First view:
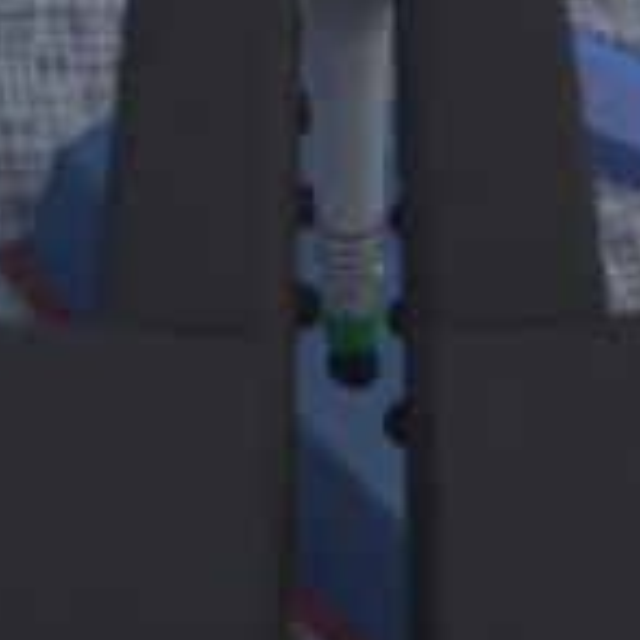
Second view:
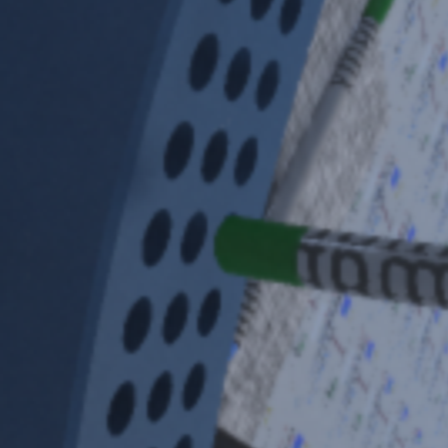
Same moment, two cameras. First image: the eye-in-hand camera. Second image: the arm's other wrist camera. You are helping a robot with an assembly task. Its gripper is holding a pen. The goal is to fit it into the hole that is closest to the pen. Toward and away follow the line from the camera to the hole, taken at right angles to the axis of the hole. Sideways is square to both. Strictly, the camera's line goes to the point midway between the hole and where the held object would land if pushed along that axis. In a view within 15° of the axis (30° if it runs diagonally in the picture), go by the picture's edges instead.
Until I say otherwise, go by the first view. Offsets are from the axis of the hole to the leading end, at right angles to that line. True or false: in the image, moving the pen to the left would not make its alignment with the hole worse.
False

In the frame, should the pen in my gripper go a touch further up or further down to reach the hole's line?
down

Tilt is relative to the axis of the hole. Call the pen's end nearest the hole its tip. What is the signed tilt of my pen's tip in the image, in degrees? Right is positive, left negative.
17°

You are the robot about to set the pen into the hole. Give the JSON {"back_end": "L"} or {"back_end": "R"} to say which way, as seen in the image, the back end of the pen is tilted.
{"back_end": "L"}
